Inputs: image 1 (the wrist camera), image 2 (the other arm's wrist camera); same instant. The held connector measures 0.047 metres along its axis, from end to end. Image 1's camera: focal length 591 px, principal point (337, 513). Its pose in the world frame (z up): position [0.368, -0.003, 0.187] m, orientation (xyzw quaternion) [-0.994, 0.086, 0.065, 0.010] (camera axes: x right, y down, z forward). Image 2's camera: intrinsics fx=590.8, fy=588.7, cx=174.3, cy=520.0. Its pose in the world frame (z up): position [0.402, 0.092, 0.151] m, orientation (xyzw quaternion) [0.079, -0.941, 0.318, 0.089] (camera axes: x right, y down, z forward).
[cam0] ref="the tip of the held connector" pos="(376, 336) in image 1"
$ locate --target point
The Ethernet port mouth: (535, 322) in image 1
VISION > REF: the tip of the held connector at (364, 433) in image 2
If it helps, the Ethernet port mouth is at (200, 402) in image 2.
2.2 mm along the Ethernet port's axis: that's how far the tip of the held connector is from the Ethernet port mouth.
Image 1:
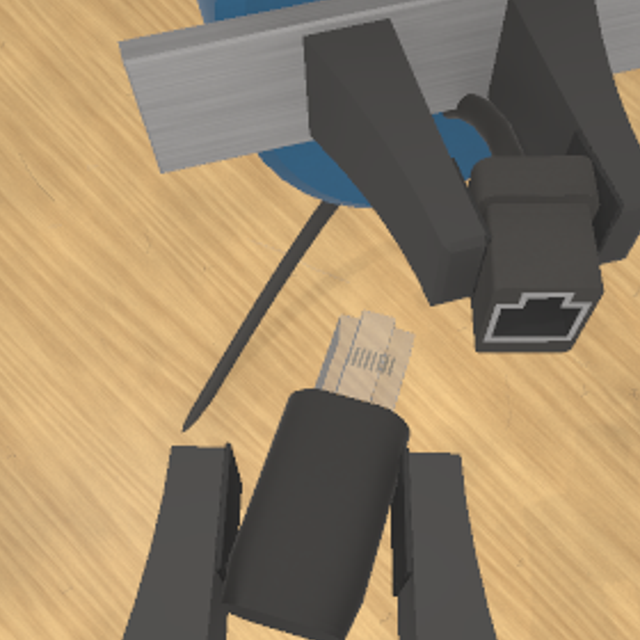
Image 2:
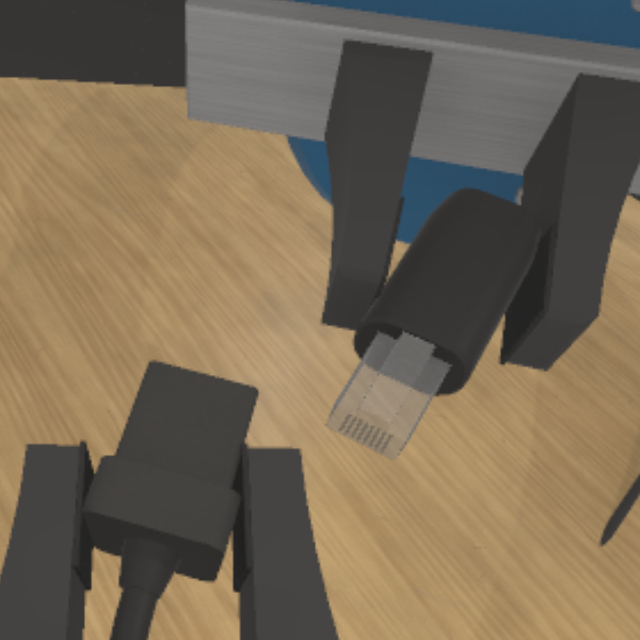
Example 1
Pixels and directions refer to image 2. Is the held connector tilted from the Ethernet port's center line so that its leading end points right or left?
left

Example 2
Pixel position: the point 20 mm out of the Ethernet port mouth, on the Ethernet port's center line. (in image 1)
(549, 438)

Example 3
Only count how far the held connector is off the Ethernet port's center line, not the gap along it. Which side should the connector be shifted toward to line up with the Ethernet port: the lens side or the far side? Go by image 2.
the lens side

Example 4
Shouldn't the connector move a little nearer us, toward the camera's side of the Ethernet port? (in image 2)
Yes

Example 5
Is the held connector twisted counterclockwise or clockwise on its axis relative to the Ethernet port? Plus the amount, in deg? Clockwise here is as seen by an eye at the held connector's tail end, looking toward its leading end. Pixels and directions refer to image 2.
clockwise, 4 deg

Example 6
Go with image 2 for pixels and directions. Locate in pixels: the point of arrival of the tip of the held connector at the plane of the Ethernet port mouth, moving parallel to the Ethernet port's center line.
(361, 446)

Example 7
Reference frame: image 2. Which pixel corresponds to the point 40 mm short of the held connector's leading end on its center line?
(471, 251)

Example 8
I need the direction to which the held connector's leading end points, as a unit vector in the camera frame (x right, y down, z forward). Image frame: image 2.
[-0.53, 0.80, -0.28]

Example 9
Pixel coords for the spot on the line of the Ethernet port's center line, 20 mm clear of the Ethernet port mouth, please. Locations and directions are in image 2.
(234, 297)

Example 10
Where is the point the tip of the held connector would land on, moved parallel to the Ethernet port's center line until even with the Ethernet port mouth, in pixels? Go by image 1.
(375, 324)

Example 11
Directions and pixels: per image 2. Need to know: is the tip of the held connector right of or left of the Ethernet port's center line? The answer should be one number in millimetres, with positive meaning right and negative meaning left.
25

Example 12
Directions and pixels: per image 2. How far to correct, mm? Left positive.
25 mm
